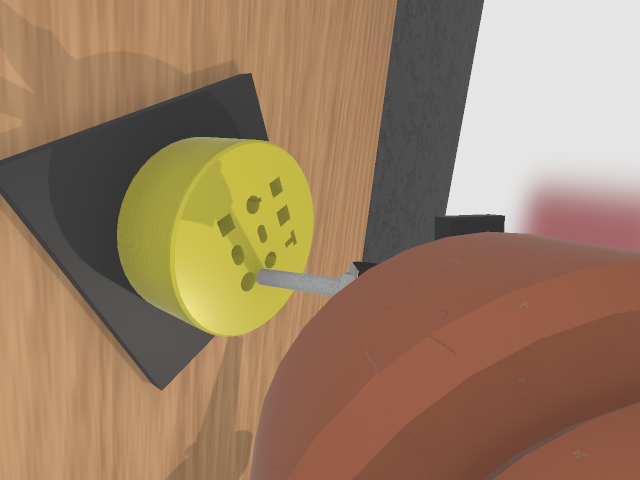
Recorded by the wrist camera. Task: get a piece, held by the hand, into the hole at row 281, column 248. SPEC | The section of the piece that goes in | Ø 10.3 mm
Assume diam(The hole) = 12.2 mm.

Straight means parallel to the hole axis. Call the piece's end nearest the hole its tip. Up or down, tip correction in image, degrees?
Up 8°
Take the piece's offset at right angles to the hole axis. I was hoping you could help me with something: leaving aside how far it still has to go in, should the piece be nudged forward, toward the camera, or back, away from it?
forward
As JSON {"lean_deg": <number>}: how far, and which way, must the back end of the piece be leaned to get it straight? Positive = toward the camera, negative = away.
{"lean_deg": -4}
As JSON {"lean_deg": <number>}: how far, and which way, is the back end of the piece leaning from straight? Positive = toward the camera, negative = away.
{"lean_deg": 4}
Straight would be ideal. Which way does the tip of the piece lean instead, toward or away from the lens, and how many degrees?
Away from the lens, 4°
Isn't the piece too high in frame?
Yes
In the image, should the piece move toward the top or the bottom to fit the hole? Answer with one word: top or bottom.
bottom
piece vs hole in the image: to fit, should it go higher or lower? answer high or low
low
